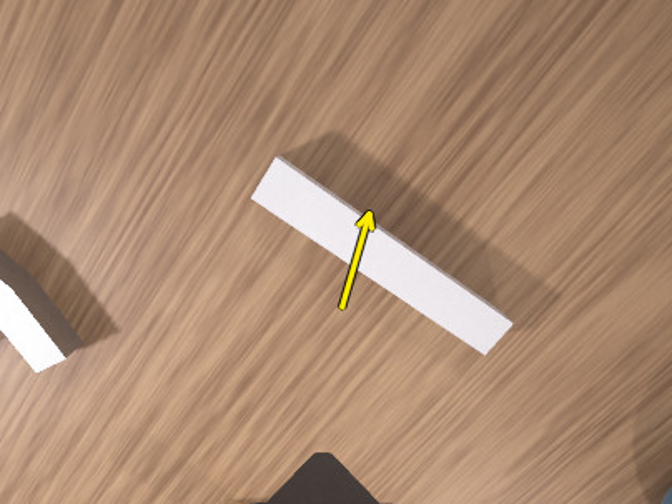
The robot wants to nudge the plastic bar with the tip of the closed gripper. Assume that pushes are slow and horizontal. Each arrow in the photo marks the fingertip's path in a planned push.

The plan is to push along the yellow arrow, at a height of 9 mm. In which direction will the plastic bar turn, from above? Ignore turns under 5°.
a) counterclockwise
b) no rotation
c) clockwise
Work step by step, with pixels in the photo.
The push goes from (342, 307) to (369, 213).
In the photo, it goes mostly up.
The center of mass is at (386, 259).
The push's line passes left of the center of mass.
Pushing up, left of the center of mass, turns it clockwise.
Answer: c
